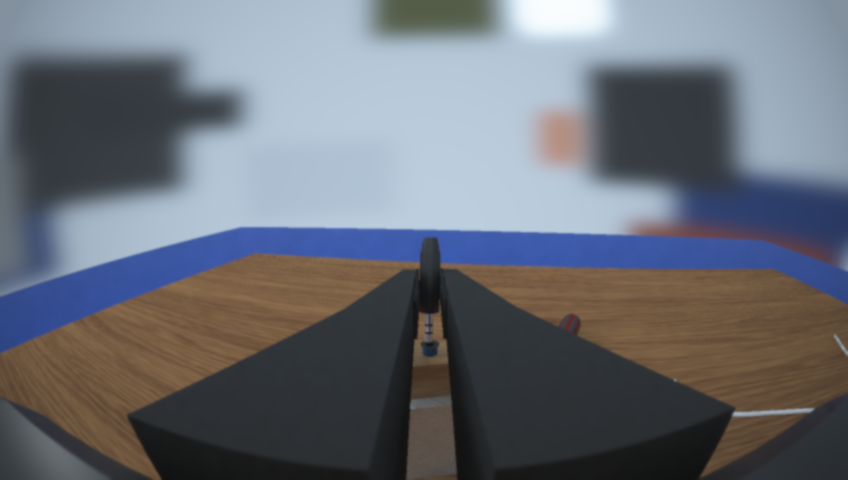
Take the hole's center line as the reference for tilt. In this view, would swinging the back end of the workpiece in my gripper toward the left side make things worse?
No
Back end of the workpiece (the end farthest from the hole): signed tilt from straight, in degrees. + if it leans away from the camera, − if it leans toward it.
10°
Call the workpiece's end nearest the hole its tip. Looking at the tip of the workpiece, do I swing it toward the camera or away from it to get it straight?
Away
